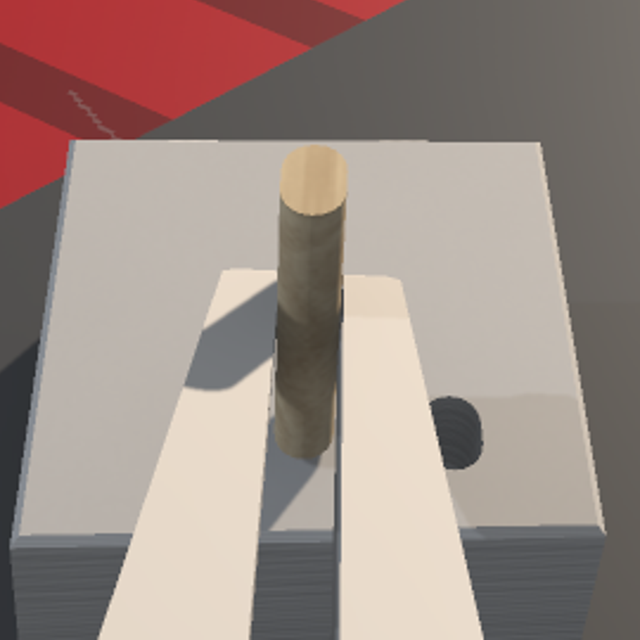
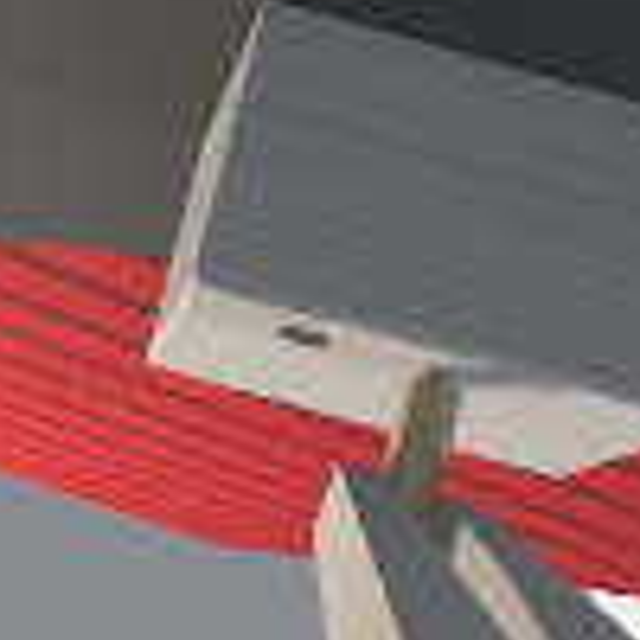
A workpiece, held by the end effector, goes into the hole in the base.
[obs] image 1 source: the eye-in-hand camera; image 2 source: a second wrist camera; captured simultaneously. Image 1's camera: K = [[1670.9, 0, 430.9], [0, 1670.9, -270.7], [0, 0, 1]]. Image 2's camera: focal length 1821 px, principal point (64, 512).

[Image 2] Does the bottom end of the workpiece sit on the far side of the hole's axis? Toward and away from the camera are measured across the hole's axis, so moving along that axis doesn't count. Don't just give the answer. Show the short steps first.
Image 2: tip at (433, 386), hole at (305, 337)
Image 1: tip at (304, 422), hole at (451, 432)
Let g be the gap along the axis, d the offset away from image 2's camera, and s the offset to the right in image 2
s ≈ 13.2 mm
In image 2 it looks 1.6 mm out along the axis: 0.98 g + 0.22 d - 0.01 s = 1.6
In image 1 it looks -1.3 mm out along the axis: 0.57 g + 0.76 d - 0.3 s = -1.3
Solving: g = 1.2 mm, d = 2.6 mm
=> Yes
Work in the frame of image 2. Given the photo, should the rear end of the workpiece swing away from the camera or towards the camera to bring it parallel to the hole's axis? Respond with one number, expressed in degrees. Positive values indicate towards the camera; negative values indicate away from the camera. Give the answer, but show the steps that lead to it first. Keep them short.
If it were straight, the workpiece would be seen about 78° from end-on
It's seen about 78° from end-on
Its rear end leans 78 - 78 = 0°
=> 0
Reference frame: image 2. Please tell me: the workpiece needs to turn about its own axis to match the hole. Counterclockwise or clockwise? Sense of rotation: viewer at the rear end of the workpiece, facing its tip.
Counterclockwise
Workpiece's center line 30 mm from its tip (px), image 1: (313, 193)
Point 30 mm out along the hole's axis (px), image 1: (484, 207)
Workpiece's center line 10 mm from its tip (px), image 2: (410, 484)
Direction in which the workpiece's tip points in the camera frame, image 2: [0.24, -0.97, 0.10]
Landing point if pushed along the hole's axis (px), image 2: (436, 374)
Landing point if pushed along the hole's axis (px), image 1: (304, 430)
